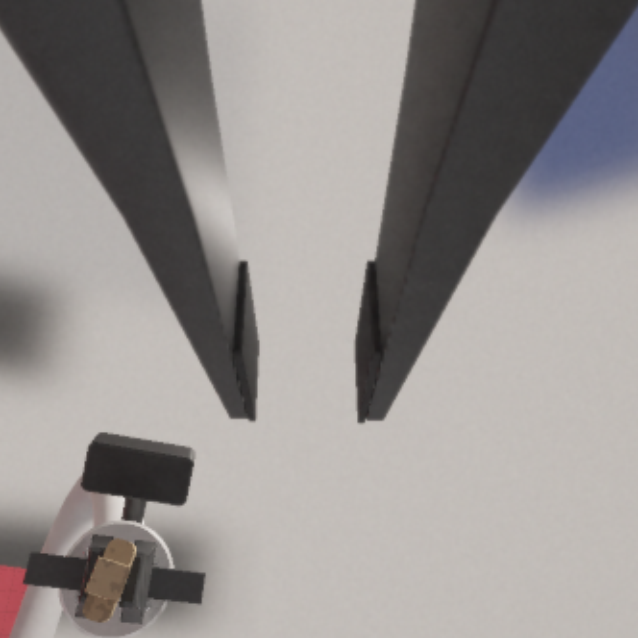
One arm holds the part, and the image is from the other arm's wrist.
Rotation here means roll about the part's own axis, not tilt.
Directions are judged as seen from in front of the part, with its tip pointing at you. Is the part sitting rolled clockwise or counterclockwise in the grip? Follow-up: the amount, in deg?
11° clockwise
